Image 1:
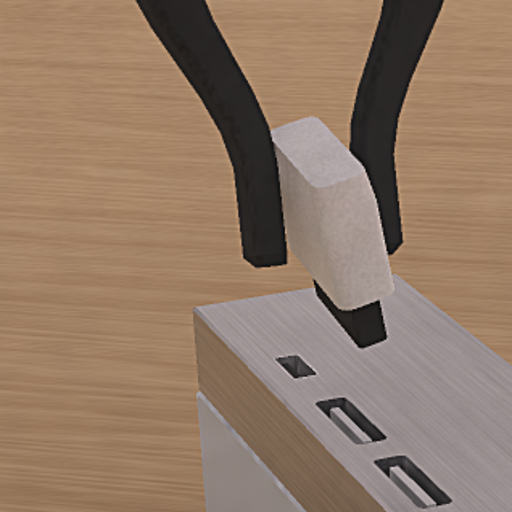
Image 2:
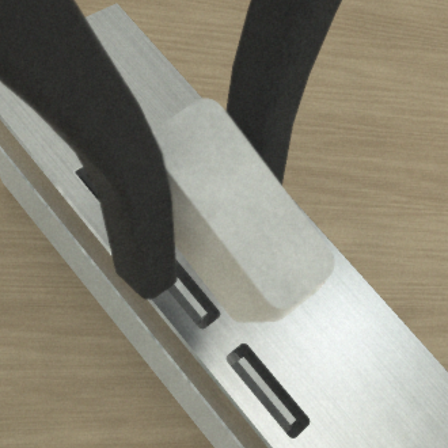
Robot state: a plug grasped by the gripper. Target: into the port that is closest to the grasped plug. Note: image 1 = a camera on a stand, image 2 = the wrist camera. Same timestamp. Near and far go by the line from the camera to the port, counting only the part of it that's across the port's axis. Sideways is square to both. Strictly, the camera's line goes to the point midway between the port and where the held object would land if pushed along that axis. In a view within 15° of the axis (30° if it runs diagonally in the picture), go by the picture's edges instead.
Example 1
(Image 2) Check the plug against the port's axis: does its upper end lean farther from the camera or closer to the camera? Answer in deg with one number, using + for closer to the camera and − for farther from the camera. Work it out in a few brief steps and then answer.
If it were straight, the plug would be seen about 26° from end-on
It's seen about 12° from end-on
Its upper end leans 26 - 12 = 14° closer to the camera, so its bottom points farther from the camera
Answer: 14
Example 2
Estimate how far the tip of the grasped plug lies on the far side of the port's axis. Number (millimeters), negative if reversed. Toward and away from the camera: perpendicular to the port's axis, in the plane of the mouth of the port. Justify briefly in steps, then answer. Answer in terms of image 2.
Image 2: bottom at (204, 251), port at (180, 284)
Image 1: bottom at (351, 316), port at (350, 420)
Let g be the gap along the axis, d the offset away from image 2's camera, and s the offset to the right in image 2
s ≈ 1.8 mm
In image 2 it looks 7.6 mm out along the axis: 0.36 g + 0.93 d - 0.02 s = 7.6
In image 1 it looks 19.1 mm out along the axis: 0.92 g + 0.28 d - 0.26 s = 19.1
Solving: g = 21.3 mm, d = 0.0 mm
Answer: 0.0
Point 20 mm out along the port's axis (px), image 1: (345, 320)
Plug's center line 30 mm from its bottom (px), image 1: (321, 176)
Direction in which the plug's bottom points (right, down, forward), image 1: [0.15, 0.80, 0.59]
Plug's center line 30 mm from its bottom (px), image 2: (235, 213)
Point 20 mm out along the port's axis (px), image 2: (194, 249)
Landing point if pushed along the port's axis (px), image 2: (186, 287)
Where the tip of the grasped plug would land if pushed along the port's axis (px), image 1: (357, 422)
